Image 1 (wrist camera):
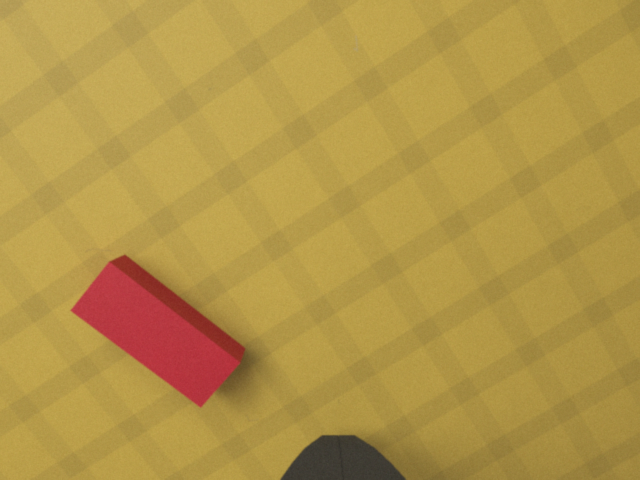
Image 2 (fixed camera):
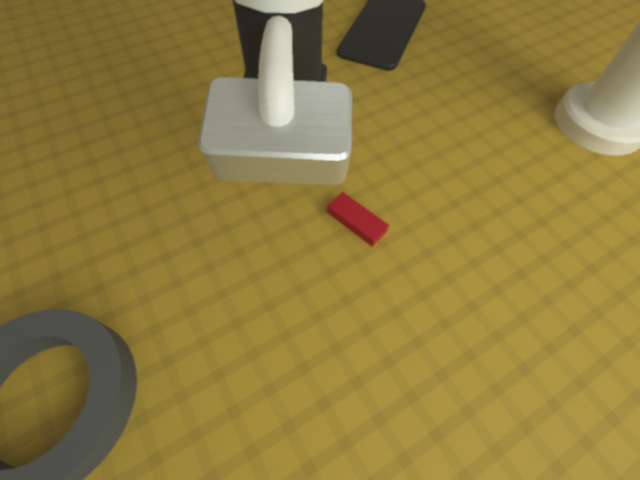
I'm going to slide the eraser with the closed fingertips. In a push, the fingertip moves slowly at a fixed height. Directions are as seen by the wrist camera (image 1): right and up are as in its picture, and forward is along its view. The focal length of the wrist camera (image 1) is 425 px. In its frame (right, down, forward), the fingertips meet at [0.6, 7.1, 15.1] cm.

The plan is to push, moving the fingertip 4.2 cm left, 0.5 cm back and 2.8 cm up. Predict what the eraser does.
It slides along with almost no turn.

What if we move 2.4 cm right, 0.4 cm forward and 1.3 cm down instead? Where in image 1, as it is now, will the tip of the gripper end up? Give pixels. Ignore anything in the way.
[403, 469]

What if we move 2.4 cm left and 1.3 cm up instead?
[270, 402]

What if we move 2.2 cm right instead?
[400, 439]
